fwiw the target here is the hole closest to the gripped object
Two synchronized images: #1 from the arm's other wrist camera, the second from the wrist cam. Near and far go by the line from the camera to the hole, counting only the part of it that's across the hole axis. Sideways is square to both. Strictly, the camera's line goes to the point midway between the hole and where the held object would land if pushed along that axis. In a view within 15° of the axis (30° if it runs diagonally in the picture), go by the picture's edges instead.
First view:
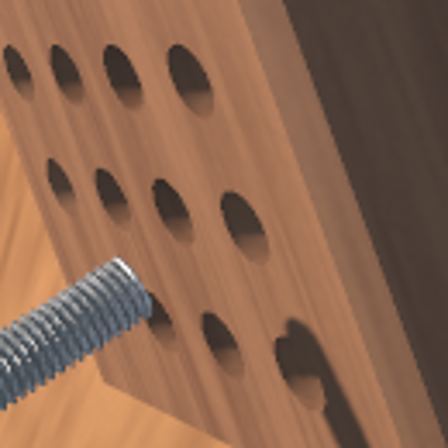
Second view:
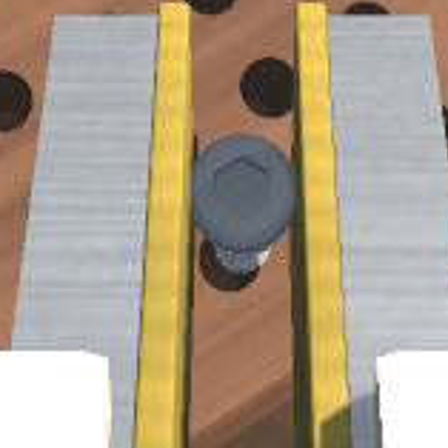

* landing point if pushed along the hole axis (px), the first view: (245, 229)
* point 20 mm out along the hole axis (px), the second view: (267, 215)
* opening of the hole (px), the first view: (244, 228)
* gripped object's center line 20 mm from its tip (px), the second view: (242, 199)
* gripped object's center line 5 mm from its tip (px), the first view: (61, 332)
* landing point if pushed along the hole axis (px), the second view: (228, 258)
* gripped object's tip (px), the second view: (242, 243)
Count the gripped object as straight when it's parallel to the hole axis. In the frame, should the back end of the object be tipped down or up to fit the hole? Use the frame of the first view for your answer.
up
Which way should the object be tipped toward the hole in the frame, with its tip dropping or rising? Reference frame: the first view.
dropping
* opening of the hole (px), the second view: (229, 258)
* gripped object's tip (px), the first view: (133, 285)
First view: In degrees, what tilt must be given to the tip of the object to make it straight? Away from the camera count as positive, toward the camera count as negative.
+5°
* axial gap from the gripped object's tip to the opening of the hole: 7.8 mm
